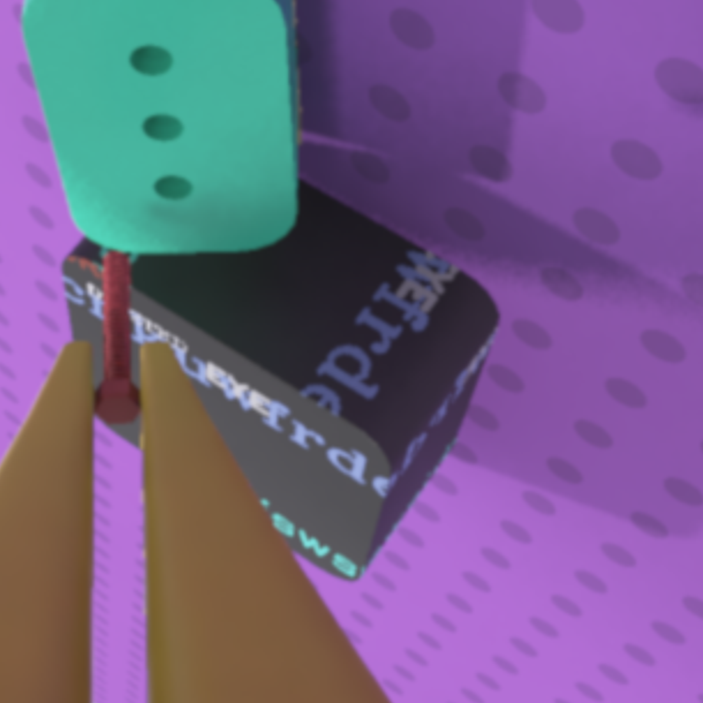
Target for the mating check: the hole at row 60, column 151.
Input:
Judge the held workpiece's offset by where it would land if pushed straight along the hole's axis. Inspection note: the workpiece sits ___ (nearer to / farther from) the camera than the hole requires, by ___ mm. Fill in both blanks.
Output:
Farther from, 20.8 mm
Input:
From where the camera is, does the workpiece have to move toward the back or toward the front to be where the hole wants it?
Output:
front
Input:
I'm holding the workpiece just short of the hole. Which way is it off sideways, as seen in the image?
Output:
Left.
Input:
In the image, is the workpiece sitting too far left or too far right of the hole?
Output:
Left
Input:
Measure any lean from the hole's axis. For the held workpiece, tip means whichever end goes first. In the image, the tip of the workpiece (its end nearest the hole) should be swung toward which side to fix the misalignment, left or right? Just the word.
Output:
right
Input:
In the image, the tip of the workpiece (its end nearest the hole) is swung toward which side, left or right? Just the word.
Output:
left
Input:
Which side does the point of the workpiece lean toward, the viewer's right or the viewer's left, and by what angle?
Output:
The viewer's left, 4°
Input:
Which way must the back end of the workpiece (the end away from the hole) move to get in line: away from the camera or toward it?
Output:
Away from the camera
